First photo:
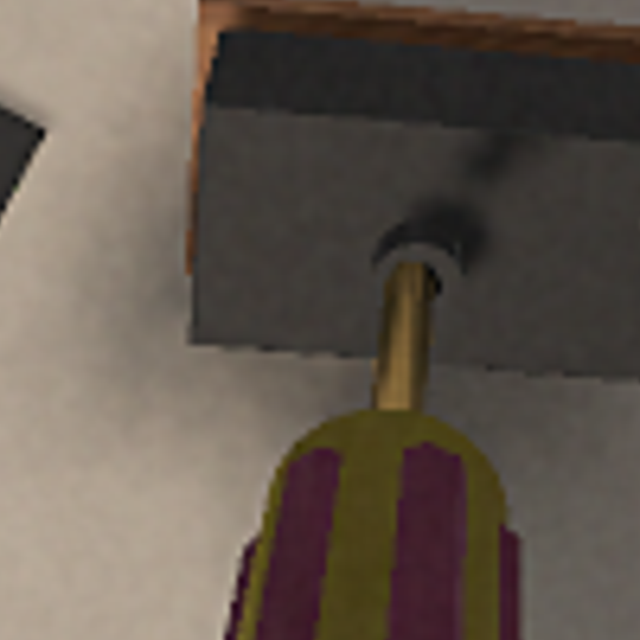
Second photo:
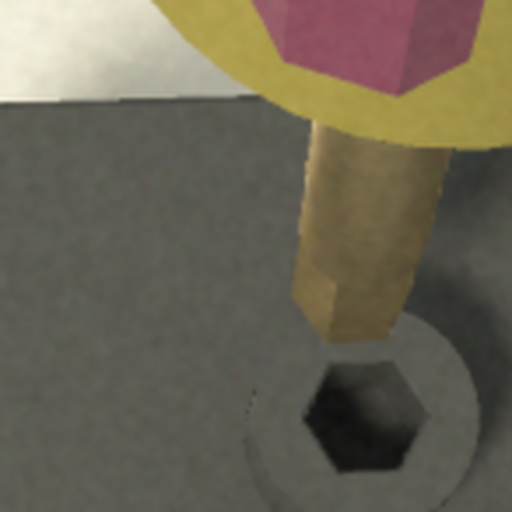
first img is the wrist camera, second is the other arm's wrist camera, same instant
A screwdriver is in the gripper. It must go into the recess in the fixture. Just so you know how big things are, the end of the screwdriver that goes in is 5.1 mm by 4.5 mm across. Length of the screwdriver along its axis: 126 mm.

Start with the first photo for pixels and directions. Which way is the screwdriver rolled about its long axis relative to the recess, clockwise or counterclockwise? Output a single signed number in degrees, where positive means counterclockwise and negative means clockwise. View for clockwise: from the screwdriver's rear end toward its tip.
2
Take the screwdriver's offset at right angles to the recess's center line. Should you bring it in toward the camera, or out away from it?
Out away from it
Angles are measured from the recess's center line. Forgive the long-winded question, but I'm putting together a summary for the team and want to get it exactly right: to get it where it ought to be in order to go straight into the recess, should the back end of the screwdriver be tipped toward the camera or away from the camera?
Away
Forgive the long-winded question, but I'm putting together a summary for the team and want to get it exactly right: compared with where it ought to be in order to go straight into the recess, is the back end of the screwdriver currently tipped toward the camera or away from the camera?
Toward
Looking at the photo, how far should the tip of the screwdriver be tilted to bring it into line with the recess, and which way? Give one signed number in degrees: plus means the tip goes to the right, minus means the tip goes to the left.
-2°
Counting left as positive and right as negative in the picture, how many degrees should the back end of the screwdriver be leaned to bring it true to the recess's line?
-2°
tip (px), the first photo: (410, 279)
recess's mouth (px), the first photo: (417, 286)
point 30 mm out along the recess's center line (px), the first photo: (415, 421)
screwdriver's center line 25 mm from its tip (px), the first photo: (400, 380)
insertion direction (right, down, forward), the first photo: [0.02, -0.46, 0.89]
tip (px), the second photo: (351, 293)
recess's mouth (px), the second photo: (366, 415)
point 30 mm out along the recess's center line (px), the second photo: (443, 264)
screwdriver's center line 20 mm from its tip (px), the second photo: (379, 150)
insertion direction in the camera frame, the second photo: [-0.05, 0.32, 0.95]
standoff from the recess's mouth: 7.0 mm
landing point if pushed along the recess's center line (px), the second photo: (337, 327)
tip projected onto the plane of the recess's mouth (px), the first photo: (411, 251)
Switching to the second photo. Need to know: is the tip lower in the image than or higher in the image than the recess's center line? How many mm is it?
4.0 mm higher
